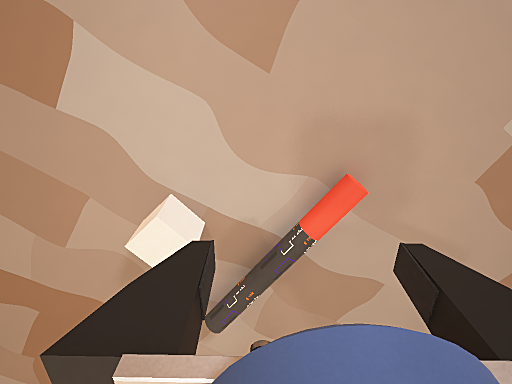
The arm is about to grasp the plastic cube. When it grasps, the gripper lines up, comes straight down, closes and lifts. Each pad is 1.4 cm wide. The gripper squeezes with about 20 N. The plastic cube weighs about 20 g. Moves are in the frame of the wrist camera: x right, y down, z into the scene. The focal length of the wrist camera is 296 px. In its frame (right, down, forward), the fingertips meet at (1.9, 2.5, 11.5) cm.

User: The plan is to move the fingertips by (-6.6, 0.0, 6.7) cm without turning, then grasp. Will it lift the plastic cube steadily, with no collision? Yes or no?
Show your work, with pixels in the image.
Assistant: Open fingertips: (121, 230) and (235, 232)
Their height above the table: 0.8 cm
Way in: clear.
The fingers overlap it by 2.0 cm from their tips.
Width at the pads: 3.8 cm
Once gripped, the pads press on it head-on.
Weight: about 20 g
Center of mass: (167, 233), 0.2 cm horizontally from the middle of where it's gripped
The pads can hold that.
Answer: Yes
